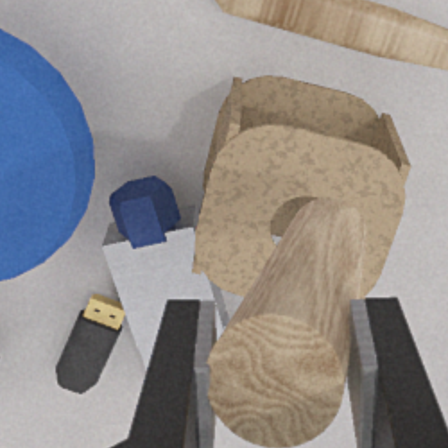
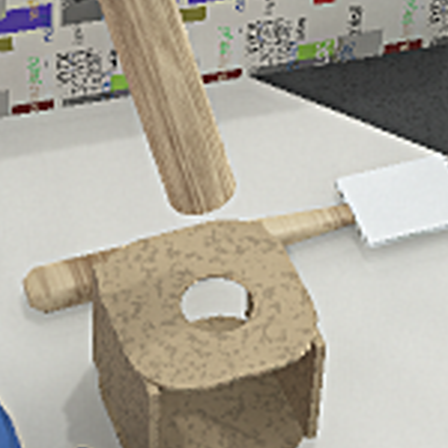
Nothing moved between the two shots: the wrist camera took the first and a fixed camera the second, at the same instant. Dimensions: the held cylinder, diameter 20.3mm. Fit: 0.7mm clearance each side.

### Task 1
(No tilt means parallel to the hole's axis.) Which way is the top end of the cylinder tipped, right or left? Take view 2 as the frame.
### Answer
It's tipped left.

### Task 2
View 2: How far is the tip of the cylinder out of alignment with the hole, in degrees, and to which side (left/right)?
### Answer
17 degrees, right

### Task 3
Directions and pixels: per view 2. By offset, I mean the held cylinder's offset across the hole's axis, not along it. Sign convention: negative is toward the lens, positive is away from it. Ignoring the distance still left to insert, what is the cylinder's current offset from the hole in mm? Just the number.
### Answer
14

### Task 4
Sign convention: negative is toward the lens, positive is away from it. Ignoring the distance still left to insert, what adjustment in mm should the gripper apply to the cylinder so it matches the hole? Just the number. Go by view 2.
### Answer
-14

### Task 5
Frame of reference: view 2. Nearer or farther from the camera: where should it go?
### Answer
nearer

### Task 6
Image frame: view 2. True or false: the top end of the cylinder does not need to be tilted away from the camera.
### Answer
True

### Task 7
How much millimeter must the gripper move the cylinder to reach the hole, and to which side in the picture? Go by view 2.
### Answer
6 mm to the right
